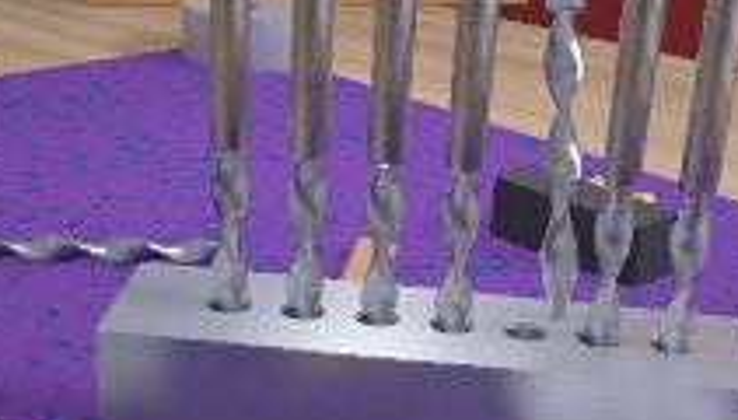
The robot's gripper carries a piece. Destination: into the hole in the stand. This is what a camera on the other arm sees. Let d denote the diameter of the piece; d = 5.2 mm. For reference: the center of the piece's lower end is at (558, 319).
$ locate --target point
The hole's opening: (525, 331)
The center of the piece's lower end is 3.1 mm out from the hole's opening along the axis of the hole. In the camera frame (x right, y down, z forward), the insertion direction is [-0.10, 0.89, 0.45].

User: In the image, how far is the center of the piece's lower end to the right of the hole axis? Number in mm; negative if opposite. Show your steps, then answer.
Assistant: Leading end at (558, 319), hole at (525, 331)
Gap along the axis ≈ 3.1 mm
Pushed straight in, it lands at (555, 340)
Its miss has a component of 31.0 px to the right
Scale that way ≈ 7.27 px/mm
Offset = 31.0 / 7.27 = 4.3 mm
=> 4.3
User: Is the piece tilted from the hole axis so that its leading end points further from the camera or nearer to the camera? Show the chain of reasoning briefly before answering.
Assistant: If it were straight, the piece would be seen about 67° from end-on
It's seen about 87° from end-on
Its upper end leans 87 - 67 = 20° further from the camera, so its leading end points nearer to the camera
=> nearer
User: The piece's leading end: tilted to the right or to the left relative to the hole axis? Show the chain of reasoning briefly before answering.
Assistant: Leading end at (558, 319)
30 mm back along its center line: (563, 94)
If it were straight, that would be at (584, 101)
The difference has a component of 21.9 px to the left
At about 7.71 px/mm, that's 21.9 / 7.71 = 2.8 mm
Its upper end leans asin(2.8 / 30) = 5° that way, so its leading end points to the right
=> right
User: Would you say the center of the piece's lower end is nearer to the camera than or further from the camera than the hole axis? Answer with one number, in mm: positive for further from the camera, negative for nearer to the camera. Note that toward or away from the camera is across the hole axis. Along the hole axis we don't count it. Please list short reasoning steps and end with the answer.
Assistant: Leading end at (558, 319), hole at (525, 331)
Gap along the axis ≈ 3.1 mm
Pushed straight in, it lands at (555, 340)
Its miss has a component of 5.7 px nearer to the camera
Scale that way ≈ 2.92 px/mm
Offset = 5.7 / 2.92 = 2.0 mm
=> -2.0
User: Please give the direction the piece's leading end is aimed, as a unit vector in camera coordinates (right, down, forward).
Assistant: [-0.02, 0.99, 0.12]
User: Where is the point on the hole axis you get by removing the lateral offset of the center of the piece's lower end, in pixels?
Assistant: (527, 310)
